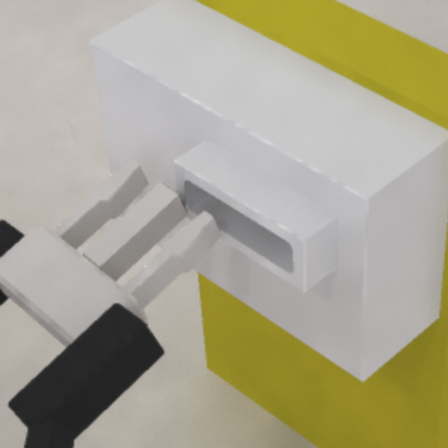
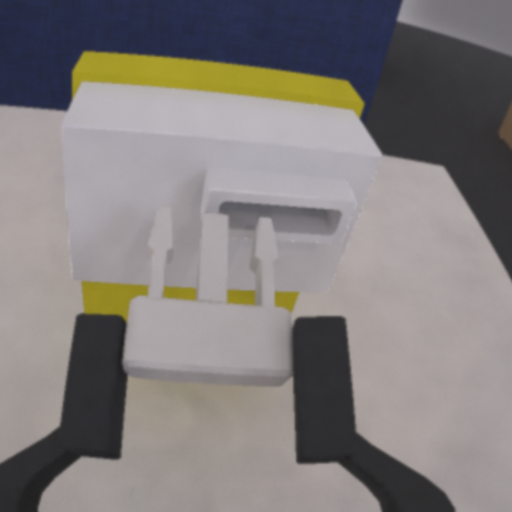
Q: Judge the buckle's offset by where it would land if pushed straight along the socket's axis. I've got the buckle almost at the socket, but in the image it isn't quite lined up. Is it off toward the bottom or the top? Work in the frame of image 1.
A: top
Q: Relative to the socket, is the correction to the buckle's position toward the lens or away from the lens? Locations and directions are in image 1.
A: Toward the lens
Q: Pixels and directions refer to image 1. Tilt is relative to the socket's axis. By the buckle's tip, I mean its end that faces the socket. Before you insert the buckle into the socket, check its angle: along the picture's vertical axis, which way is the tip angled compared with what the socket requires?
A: Up
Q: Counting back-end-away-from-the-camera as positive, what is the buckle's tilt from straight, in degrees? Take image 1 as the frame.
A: 14 degrees
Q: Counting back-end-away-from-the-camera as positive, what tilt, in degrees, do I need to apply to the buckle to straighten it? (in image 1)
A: -14 degrees
